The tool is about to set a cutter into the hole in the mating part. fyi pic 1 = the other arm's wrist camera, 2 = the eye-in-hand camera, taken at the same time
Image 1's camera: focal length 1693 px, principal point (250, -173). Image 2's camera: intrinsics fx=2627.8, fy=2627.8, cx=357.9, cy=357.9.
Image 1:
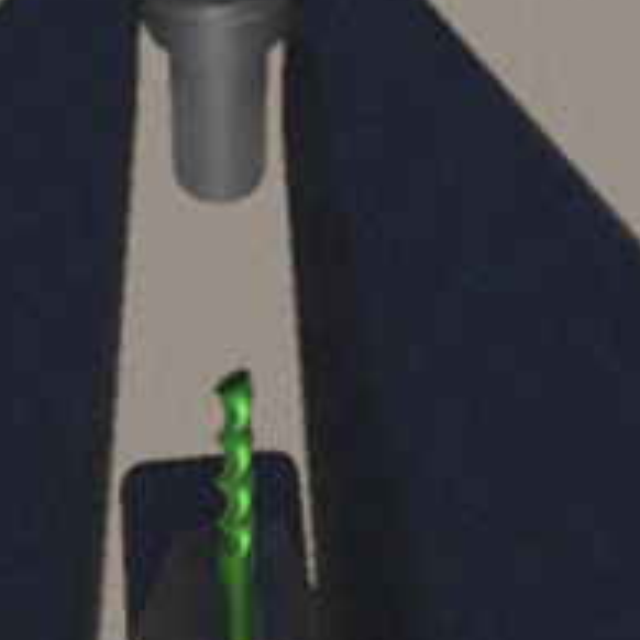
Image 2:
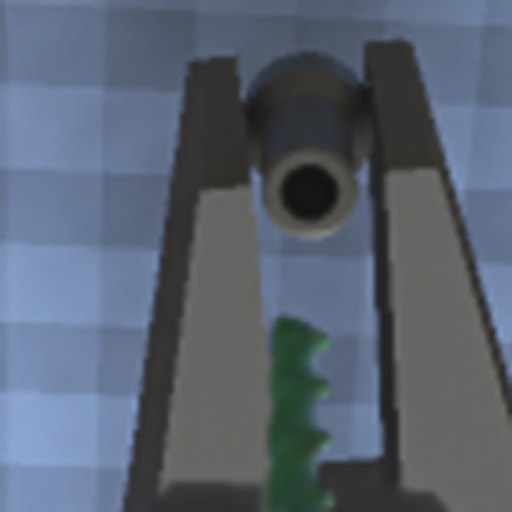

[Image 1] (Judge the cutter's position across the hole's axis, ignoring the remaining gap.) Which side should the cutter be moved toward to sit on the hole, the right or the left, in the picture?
left

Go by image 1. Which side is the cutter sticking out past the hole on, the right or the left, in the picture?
right

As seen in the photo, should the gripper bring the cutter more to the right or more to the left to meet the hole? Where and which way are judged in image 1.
It should bring it more to the left.
